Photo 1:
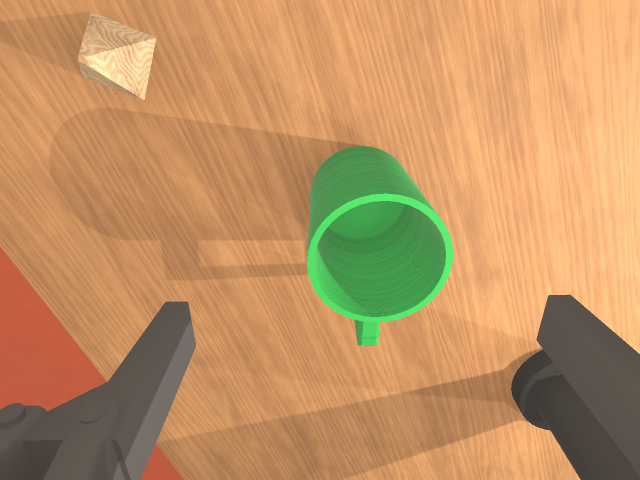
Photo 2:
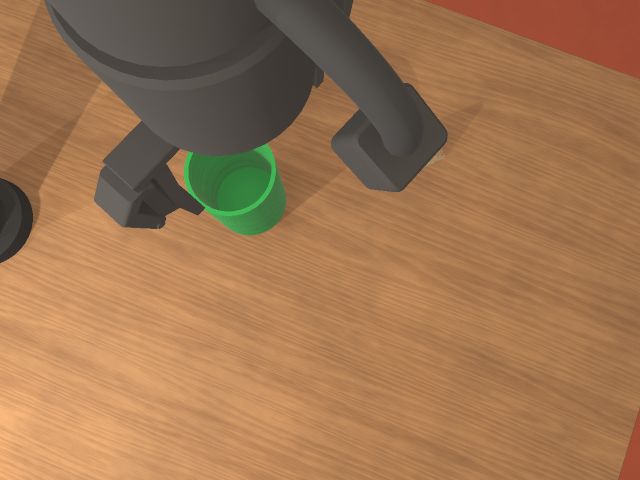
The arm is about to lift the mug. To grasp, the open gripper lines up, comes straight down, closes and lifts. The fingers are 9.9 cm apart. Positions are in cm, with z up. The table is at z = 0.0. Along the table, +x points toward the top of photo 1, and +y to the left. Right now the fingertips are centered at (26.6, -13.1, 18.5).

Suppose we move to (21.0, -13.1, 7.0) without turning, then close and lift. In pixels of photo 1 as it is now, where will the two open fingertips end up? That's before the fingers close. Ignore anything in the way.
(259, 282) and (423, 279)

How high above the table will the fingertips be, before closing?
7.0 cm

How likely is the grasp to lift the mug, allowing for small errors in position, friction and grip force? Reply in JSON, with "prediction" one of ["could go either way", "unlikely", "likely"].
{"prediction": "likely"}
